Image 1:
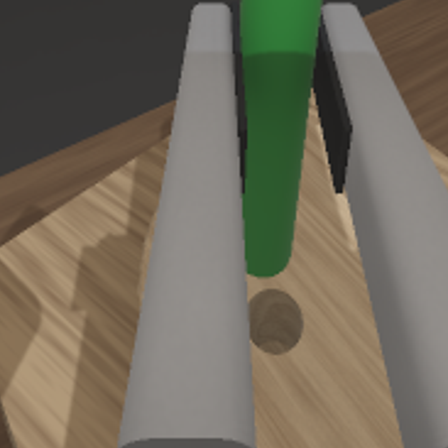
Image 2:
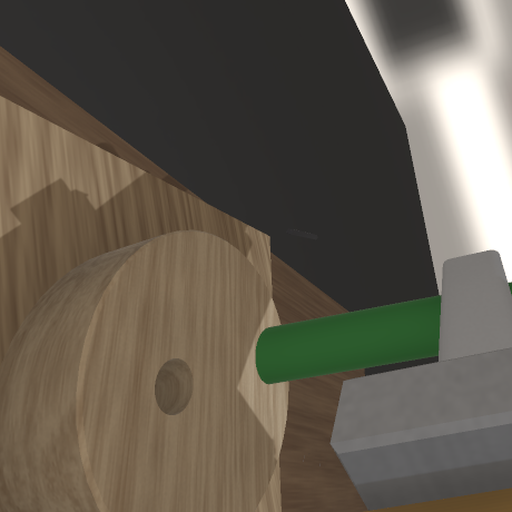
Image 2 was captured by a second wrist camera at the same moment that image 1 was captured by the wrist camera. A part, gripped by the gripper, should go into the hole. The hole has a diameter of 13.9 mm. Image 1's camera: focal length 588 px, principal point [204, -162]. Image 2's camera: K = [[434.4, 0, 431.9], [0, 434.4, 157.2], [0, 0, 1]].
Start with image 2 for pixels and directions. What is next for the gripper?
Tilt the part's rear end 5° up in the image, pivoting on its tip. Move the part 0.9 mm down in the image and 3.0 mm away from the camera. Then guide it straight in.
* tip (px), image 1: [260, 244]
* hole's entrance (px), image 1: [273, 320]
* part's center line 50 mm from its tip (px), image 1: [274, 76]
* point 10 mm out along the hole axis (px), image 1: [273, 293]
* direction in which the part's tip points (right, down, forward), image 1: [-0.01, 0.90, 0.43]
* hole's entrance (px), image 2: [175, 385]
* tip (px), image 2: [270, 355]
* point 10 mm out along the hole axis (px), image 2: [208, 376]
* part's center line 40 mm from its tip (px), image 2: [421, 328]
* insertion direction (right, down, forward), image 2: [-0.95, 0.30, 0.09]
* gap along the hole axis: 29.7 mm
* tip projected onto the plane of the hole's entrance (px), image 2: [166, 384]
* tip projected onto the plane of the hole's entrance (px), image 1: [263, 328]
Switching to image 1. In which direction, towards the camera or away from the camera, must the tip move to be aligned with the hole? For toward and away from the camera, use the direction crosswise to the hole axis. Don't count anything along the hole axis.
away
